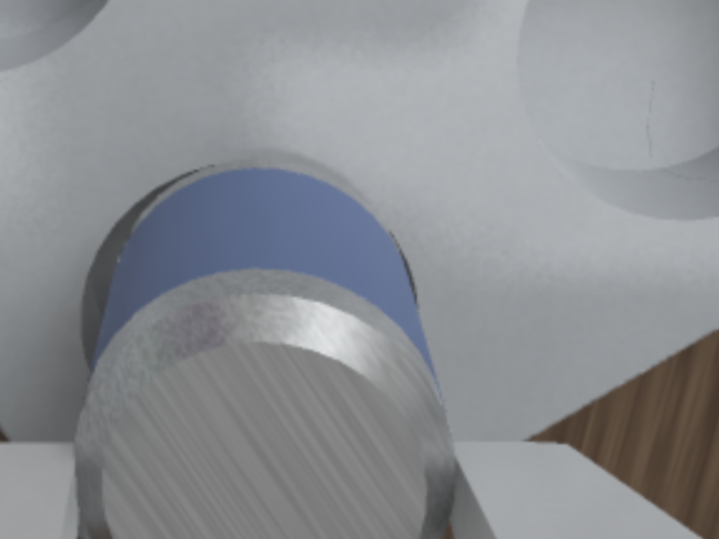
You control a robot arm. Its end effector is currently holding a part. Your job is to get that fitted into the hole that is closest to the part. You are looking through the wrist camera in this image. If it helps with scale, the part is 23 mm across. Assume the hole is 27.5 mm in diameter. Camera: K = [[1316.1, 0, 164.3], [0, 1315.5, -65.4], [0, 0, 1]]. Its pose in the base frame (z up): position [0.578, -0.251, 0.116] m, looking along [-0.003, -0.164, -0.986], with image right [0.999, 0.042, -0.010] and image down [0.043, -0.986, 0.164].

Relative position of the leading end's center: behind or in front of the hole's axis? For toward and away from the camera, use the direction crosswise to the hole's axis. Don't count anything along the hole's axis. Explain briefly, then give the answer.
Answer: Leading end at (260, 288), hole at (249, 323)
Gap along the axis ≈ 2.1 mm
Pushed straight in, it lands at (258, 277)
Its miss has a component of 43.9 px toward the viewer
Scale that way ≈ 11.6 px/mm
Offset = 43.9 / 11.6 = 3.8 mm
Answer: in front
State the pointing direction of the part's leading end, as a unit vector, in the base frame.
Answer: [0.05, 0.00, -1.00]
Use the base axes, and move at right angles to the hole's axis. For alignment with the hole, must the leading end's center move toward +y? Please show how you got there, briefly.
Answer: Move to the right ≈ -1.2 mm, along [0.98, 0.17, 0.00]
Move away from the viewer ≈ 3.8 mm, along [0.17, -0.98, 0.00]
y: -1.2 × 0.17 + 3.8 × -0.98 = -3.9 mm
Answer: no
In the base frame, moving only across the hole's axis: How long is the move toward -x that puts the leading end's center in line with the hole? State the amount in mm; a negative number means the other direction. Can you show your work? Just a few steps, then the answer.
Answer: Move to the right ≈ -1.2 mm, along [0.98, 0.17, 0.00]
Move away from the viewer ≈ 3.8 mm, along [0.17, -0.98, 0.00]
x: -1.2 × 0.98 + 3.8 × 0.17 = -0.5 mm
Answer: 0.5
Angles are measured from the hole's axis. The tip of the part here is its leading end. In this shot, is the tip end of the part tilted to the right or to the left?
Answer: It's tilted to the right.
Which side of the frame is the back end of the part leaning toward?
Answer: Left
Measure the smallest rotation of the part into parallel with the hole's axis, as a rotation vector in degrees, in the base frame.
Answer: [0, 3, 0]
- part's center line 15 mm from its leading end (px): (261, 383)
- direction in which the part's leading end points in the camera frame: [0.07, -0.17, 0.98]
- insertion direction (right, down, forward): [0.01, -0.16, 0.99]
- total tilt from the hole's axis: 3°
